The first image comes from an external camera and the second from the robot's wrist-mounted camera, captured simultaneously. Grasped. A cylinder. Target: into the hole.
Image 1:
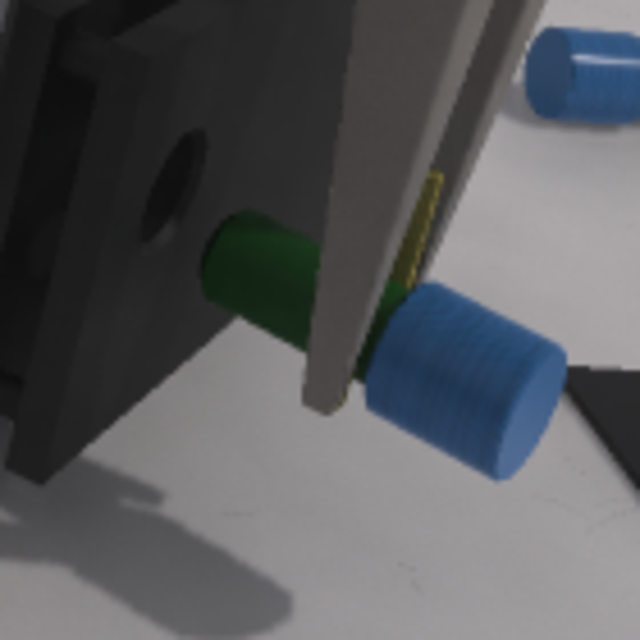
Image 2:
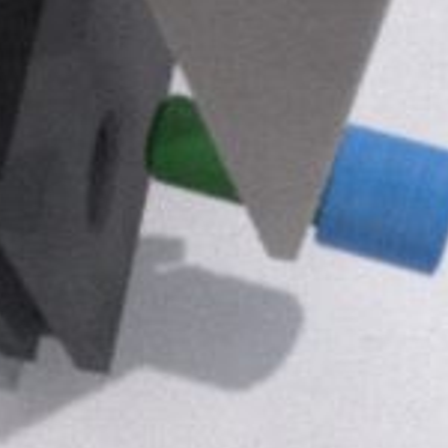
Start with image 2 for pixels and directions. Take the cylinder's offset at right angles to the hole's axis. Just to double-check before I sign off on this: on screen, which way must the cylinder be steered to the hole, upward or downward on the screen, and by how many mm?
Downward, 6.3 mm

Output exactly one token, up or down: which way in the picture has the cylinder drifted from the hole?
up

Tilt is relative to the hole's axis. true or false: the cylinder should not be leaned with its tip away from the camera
true

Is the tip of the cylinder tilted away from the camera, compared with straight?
Yes

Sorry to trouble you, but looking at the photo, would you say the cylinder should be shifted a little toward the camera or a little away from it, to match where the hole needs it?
toward

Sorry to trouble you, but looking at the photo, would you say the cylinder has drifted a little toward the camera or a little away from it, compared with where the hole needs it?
away

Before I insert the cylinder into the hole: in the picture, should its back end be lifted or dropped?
Lifted

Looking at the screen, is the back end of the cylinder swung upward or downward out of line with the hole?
downward

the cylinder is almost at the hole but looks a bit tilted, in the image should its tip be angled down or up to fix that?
its tip should be angled down.
